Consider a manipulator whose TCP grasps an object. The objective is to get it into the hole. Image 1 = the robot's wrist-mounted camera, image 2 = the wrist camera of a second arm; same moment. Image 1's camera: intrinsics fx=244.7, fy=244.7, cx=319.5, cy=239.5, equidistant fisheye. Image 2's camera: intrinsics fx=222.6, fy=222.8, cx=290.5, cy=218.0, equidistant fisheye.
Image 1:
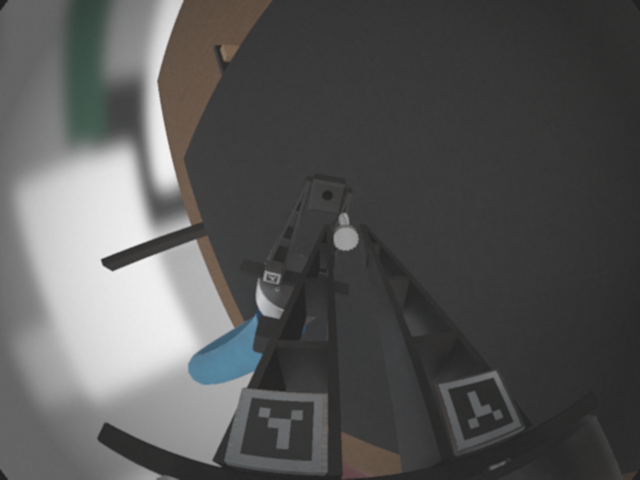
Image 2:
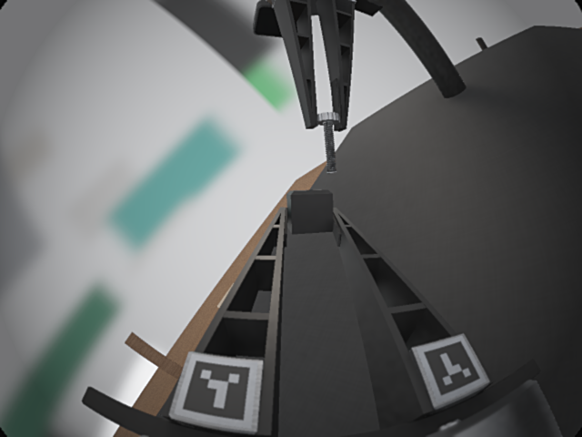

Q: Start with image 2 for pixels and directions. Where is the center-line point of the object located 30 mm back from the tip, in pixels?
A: (327, 122)
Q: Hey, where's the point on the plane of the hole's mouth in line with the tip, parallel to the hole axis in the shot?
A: (332, 189)
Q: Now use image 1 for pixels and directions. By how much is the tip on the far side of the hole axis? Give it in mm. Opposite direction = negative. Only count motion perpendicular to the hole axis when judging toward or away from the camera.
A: 13.7
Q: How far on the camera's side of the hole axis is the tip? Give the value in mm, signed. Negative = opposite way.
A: -13.7
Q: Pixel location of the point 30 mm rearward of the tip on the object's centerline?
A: (345, 235)
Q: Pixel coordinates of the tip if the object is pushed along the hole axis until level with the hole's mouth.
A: (342, 212)
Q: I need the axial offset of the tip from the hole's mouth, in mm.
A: 9.7 mm
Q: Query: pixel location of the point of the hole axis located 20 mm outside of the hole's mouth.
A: (327, 204)
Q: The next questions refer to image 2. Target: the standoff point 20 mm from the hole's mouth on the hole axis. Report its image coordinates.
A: (305, 157)
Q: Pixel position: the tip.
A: (331, 172)
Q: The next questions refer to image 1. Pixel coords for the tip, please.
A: (343, 216)
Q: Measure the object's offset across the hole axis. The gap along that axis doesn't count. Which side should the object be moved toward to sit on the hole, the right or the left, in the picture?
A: left
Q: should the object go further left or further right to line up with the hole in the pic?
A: further left
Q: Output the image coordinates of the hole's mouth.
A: (327, 195)
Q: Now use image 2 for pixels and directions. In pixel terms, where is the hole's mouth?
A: (307, 190)
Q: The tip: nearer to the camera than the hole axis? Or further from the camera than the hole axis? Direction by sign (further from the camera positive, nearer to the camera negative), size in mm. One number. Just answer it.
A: -6.7
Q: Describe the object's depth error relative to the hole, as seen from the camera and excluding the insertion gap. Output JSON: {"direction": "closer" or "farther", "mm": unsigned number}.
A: {"direction": "closer", "mm": 6.7}
